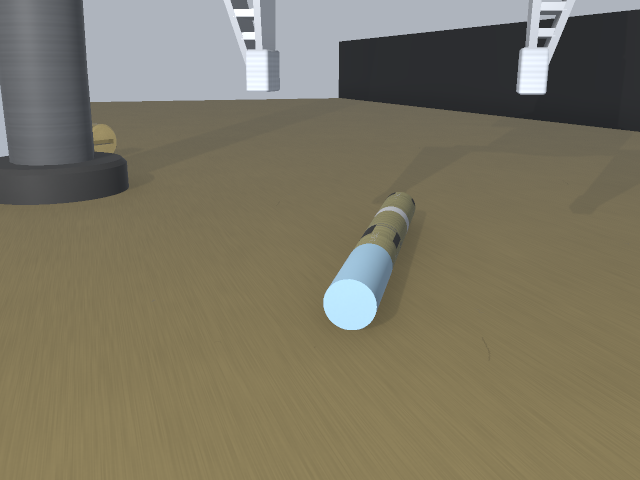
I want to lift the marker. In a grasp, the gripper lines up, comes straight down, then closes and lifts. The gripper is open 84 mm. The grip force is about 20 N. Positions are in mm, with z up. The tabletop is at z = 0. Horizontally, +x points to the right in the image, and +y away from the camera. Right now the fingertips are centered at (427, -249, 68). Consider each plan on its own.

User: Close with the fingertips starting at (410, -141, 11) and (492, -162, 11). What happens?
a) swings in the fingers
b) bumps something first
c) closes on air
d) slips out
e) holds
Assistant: c

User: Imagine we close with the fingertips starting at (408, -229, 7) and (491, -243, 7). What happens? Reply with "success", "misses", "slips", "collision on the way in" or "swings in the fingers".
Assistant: success

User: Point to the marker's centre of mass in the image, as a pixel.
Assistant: (381, 243)
